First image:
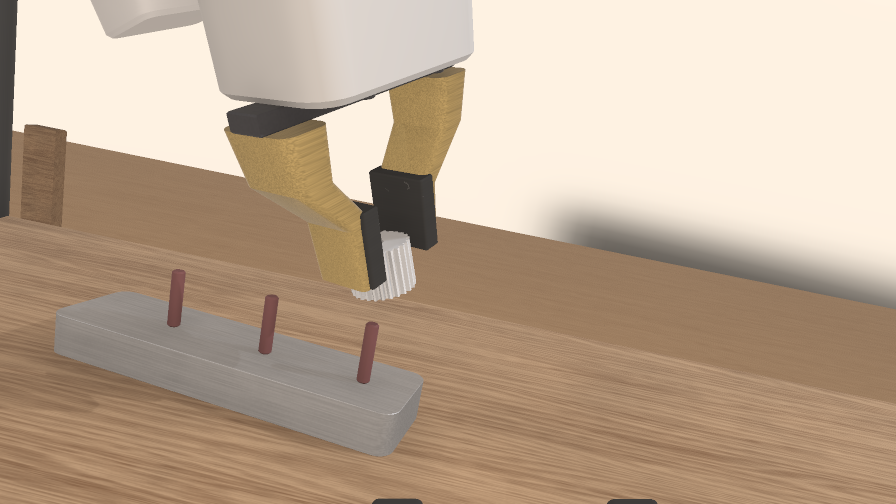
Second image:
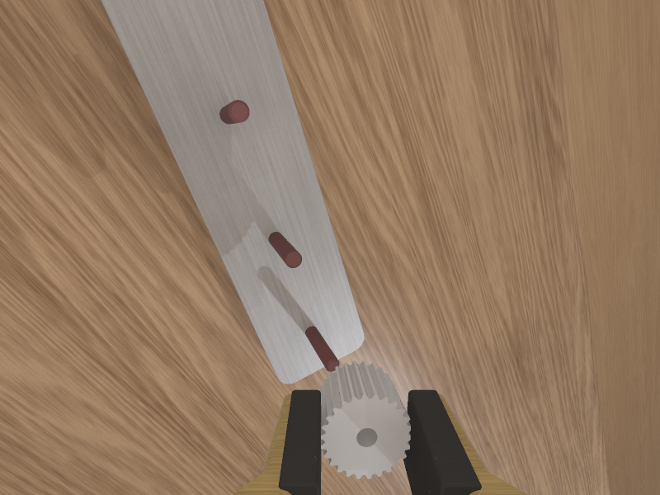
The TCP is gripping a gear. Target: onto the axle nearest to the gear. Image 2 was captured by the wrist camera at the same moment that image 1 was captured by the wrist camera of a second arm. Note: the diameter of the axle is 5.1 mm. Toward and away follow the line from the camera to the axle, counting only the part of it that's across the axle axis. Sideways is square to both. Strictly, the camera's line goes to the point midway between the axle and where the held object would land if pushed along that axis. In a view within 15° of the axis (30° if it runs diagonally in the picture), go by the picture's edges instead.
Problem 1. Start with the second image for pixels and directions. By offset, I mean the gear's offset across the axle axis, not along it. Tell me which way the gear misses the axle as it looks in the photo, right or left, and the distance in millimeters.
Right, 0.9 millimeters
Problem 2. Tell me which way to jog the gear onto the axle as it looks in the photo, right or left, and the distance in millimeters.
Left, 0.9 millimeters
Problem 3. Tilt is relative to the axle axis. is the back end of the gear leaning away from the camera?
no
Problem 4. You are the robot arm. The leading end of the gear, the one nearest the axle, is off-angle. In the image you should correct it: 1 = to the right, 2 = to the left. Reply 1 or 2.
2
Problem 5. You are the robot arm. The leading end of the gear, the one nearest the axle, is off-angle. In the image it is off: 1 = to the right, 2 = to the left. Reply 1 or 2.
1
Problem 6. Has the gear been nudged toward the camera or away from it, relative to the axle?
Away from it
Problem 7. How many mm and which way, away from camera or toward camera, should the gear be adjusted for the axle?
1.7 mm toward the camera.
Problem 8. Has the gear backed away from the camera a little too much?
Yes
